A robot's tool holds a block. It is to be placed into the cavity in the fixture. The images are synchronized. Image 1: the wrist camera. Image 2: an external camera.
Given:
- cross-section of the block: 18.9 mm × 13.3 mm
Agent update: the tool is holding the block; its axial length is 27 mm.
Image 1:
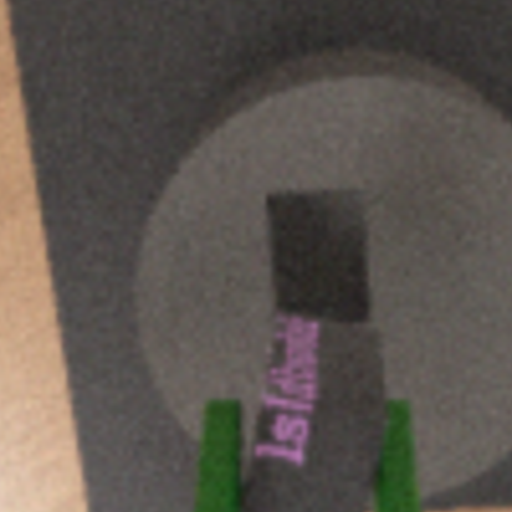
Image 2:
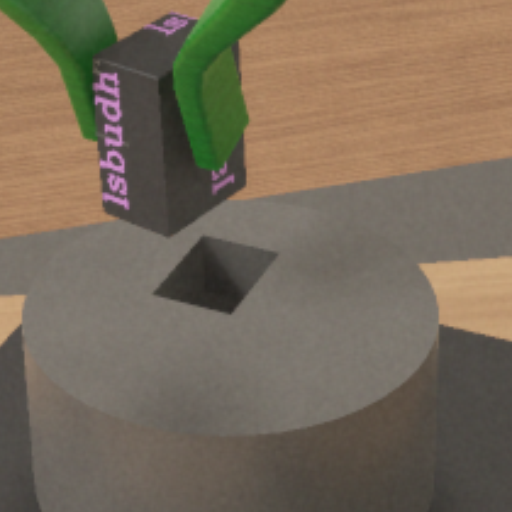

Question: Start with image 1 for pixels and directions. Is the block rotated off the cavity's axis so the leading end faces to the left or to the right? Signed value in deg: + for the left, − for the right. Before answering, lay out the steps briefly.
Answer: Leading end at (314, 384)
20 mm back along its center line: (310, 454)
If it were straight, that would be at (315, 454)
The difference has a component of 5.0 px to the left
At about 8.74 px/mm, that's 5.0 / 8.74 = 0.6 mm
Its rear end leans asin(0.6 / 20) = 2° that way, so its leading end points to the right
Final answer: -2

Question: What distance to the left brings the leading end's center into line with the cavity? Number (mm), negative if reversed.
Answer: -1.2

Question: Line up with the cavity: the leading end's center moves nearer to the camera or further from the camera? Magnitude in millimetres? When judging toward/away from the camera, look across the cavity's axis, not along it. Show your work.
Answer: Image 1: leading end at (314, 384), cavity at (319, 259)
Image 2: leading end at (175, 200), cavity at (216, 273)
Let g be the gap along the axis, d the offset away from image 1's camera, and s the offset to the right in image 1
s ≈ -1.2 mm
In image 1 it looks 16.3 mm out along the axis: 0.29 g + 0.96 d + 0.01 s = 16.3
In image 2 it looks 11.5 mm out along the axis: 0.84 g - 0.49 d - 0.25 s = 11.5
Solving: g = 19.8 mm, d = 11.0 mm
Final answer: nearer, 11.0 mm

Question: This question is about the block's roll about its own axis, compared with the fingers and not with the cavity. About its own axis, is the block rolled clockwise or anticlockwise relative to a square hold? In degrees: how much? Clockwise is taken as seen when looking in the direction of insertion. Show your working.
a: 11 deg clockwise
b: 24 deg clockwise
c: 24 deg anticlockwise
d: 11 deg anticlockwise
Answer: Across its leading end, its midline runs from (264, 375) to (363, 394)
Square in the fingers, that would run from (263, 384) to (365, 385)
So it's rolled about 11° clockwise
Final answer: a

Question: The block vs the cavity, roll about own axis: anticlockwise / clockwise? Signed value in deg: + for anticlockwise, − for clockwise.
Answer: -14

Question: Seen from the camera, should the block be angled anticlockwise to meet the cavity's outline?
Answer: Yes
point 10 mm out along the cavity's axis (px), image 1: (320, 280)
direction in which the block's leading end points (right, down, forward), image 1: [0.03, -0.42, 0.91]
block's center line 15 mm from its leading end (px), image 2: (169, 115)
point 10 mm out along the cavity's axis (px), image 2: (215, 221)
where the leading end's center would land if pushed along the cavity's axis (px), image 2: (179, 306)
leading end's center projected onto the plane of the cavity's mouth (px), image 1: (313, 331)
